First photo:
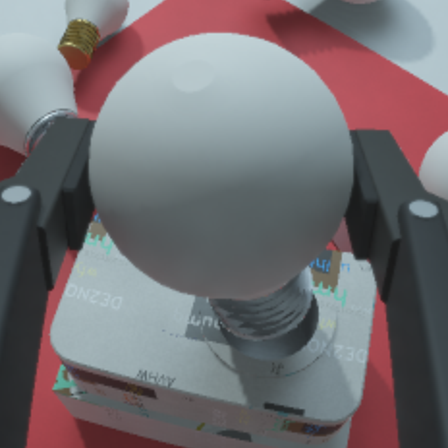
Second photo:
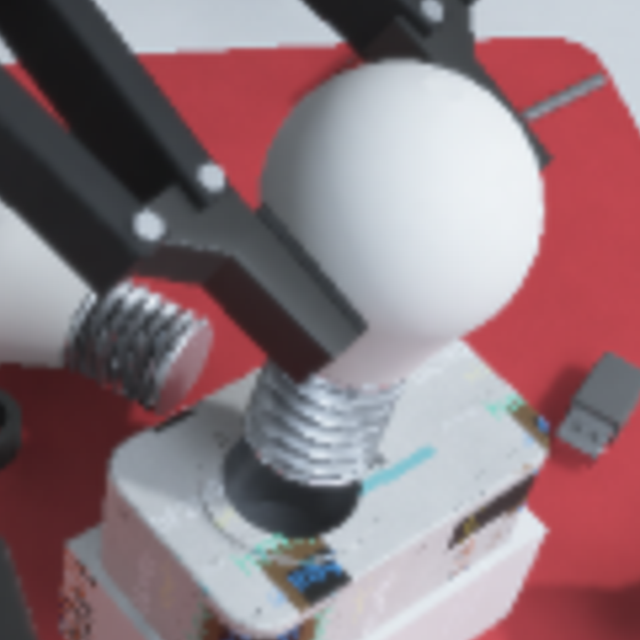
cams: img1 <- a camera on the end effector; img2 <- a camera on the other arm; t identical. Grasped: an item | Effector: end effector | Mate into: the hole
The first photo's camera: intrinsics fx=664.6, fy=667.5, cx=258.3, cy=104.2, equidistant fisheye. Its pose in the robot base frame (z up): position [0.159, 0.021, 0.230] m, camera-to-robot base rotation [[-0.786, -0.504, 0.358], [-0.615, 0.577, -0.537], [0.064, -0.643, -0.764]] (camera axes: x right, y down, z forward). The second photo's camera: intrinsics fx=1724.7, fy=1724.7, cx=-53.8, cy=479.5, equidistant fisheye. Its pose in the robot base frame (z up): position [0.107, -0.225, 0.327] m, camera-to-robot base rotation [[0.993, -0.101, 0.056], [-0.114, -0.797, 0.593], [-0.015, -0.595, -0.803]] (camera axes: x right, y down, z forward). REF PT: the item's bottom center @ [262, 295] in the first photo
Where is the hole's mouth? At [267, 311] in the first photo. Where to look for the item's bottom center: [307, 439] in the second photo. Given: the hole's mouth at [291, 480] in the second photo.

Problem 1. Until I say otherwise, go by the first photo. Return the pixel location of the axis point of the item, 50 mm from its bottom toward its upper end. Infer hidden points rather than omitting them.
[226, 183]
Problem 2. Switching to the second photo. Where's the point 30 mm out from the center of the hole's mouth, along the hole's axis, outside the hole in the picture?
[315, 379]
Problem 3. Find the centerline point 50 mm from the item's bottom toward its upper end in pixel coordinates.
[390, 231]
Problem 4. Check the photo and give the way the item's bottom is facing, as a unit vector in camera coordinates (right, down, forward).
[-0.14, 0.68, 0.71]
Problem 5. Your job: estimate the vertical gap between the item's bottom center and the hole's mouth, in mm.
10.5 mm
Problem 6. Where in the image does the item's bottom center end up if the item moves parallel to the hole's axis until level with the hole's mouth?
[298, 473]
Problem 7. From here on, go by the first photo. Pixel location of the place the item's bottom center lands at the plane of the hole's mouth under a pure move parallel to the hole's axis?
[259, 311]
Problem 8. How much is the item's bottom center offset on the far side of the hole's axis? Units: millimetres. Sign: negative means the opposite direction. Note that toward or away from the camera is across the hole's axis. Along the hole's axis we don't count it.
-0.4
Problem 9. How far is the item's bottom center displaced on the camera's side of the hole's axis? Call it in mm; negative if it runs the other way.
+0.4
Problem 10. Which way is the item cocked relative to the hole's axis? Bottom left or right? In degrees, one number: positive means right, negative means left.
+12
